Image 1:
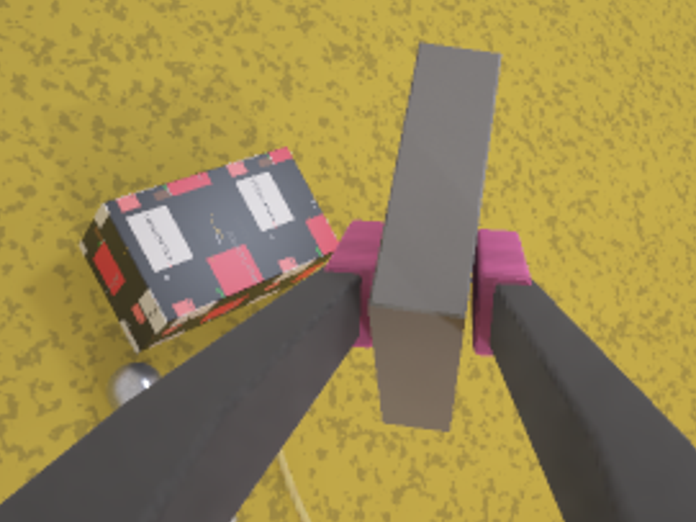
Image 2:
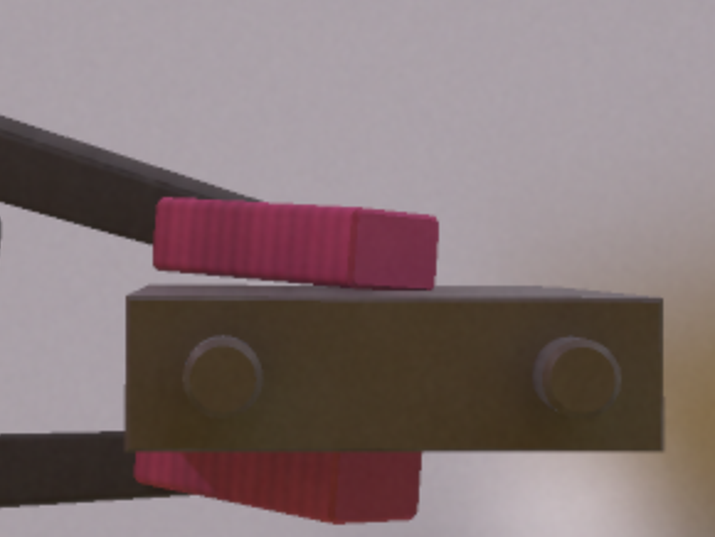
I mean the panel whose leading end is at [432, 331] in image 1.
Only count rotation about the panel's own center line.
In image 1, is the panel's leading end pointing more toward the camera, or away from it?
Away
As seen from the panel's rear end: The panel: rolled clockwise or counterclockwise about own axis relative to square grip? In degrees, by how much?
4 deg clockwise
